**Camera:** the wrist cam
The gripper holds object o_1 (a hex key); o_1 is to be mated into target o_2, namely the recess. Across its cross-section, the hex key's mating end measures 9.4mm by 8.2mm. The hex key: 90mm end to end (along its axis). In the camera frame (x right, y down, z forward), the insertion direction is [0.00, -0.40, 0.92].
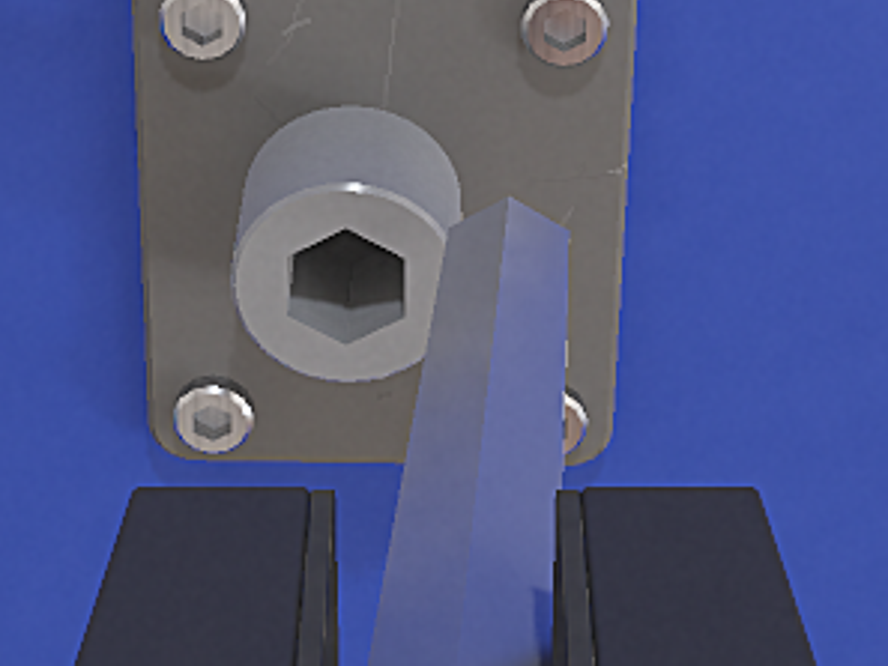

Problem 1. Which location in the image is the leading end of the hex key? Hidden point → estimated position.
(508, 259)
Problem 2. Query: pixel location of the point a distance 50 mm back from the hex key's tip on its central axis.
(470, 624)
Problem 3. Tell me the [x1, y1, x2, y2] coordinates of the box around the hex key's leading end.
[457, 206, 560, 312]
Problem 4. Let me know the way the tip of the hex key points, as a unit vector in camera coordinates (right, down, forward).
[0.06, -0.21, 0.98]
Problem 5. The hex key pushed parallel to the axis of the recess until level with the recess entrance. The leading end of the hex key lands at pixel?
(505, 202)
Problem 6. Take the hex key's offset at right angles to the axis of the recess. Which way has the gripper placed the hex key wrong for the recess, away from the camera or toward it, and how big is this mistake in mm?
Toward the camera, 7.3 mm.
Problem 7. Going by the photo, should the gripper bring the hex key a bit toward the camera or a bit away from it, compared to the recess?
A bit away from the camera, 7.3 mm.
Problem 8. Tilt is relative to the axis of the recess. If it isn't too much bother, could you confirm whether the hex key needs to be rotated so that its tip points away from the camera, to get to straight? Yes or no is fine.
No
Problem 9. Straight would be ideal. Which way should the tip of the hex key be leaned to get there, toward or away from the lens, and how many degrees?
Toward the lens, 11°
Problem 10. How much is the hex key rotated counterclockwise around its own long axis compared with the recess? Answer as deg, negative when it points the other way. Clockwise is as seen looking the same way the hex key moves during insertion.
1
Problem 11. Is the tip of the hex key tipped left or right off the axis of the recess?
Right
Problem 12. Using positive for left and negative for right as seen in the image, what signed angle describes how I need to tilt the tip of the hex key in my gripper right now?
4°
